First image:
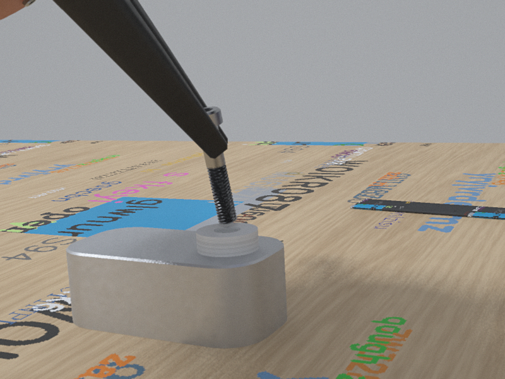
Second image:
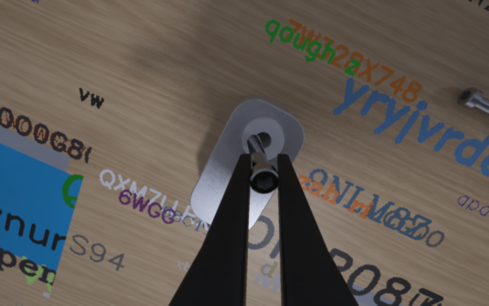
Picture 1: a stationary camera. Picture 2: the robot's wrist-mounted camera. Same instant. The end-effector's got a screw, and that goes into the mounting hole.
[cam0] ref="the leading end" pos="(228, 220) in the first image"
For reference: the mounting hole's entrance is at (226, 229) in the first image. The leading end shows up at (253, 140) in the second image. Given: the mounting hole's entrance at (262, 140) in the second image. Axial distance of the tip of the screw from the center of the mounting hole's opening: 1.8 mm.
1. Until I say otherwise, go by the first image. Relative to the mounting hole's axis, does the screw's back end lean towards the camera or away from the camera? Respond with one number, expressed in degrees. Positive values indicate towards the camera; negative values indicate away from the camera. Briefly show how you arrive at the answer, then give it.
If it were straight, the screw would be seen about 77° from end-on
It's seen about 70° from end-on
Its back end leans 77 - 70 = 7° towards the camera, so its leading end points away from the camera
=> 7
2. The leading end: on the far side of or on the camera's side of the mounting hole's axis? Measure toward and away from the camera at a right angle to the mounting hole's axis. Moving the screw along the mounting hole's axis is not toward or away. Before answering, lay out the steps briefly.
The first image: leading end at (228, 220), mounting hole at (226, 229)
The second image: leading end at (253, 140), mounting hole at (262, 140)
Let g be the gap along the axis, d the offset away from the first image's camera, and s the offset to the right in the first image
s ≈ 0.5 mm
In the first image it looks 2.7 mm out along the axis: 0.97 g + 0.23 d = 2.7
In the second image it looks -3.8 mm across the axis (right is positive): -1.0 d - 0.03 s = -3.8
Solving: g = 1.9 mm, d = 3.8 mm
=> far side
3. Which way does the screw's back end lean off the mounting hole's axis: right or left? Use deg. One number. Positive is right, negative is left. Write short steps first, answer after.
Leading end at (228, 220)
10 mm back along its center line: (221, 190)
If it were straight, that would be at (226, 188)
The difference has a component of 4.8 px left
At about 3.34 px/mm, that's 4.8 / 3.34 = 1.4 mm
Its back end leans asin(1.4 / 10) = 8° that way, so its leading end points right
=> -8
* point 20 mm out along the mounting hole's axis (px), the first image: (223, 163)
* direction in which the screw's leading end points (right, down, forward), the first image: [0.19, 0.93, 0.31]
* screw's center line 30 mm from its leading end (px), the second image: (262, 175)
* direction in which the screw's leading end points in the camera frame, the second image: [-0.06, -0.42, 0.90]
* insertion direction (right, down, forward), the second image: [0.08, -0.29, 0.95]
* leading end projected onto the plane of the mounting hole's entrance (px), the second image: (254, 139)
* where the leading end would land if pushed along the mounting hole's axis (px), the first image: (228, 226)
